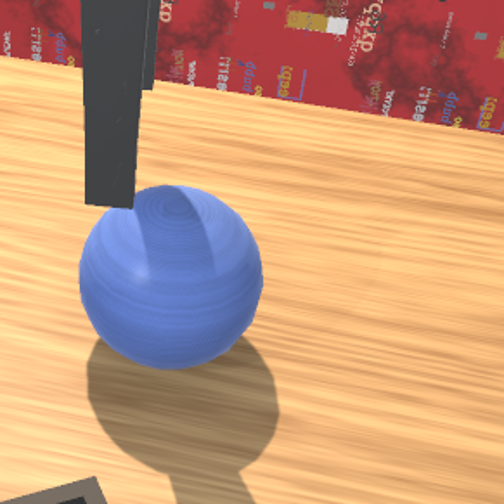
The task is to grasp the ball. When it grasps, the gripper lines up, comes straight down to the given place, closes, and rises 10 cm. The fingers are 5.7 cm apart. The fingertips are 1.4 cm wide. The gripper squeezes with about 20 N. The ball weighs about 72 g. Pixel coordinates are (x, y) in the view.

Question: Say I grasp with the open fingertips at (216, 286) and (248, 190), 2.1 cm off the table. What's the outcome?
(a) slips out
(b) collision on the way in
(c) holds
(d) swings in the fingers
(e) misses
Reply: b
